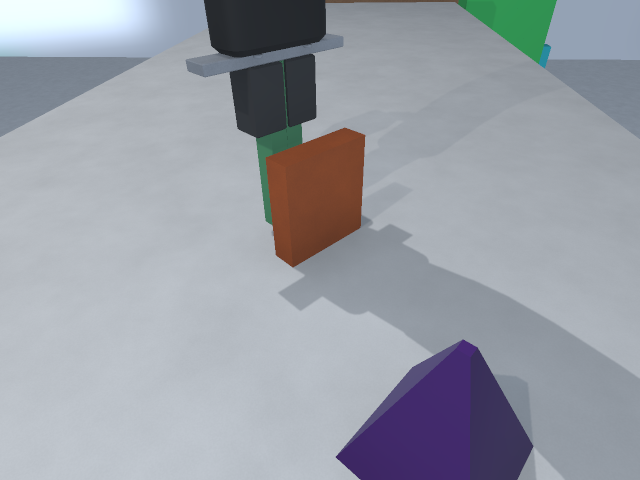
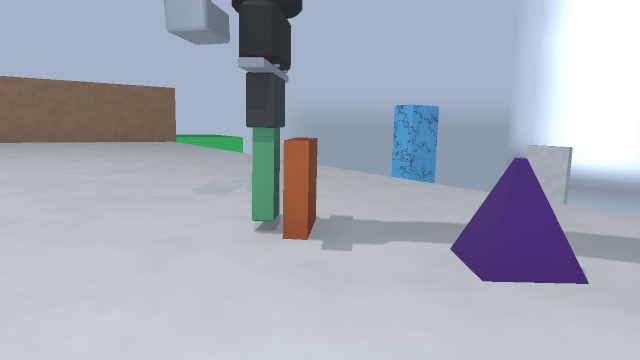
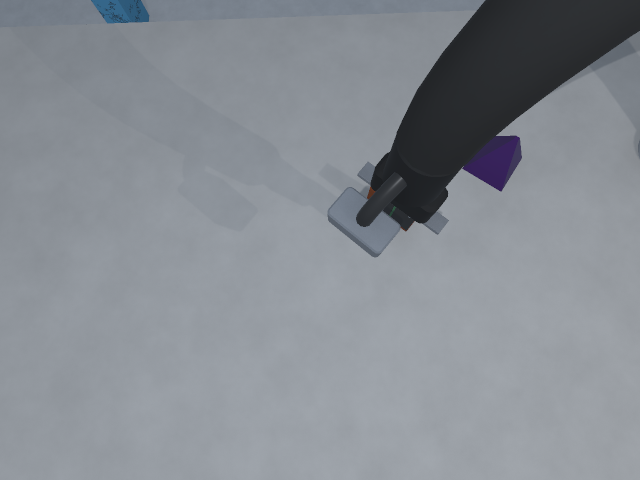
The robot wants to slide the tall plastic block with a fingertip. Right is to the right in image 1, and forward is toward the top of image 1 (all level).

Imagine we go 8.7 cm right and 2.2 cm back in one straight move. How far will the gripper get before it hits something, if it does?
About 1.2 cm
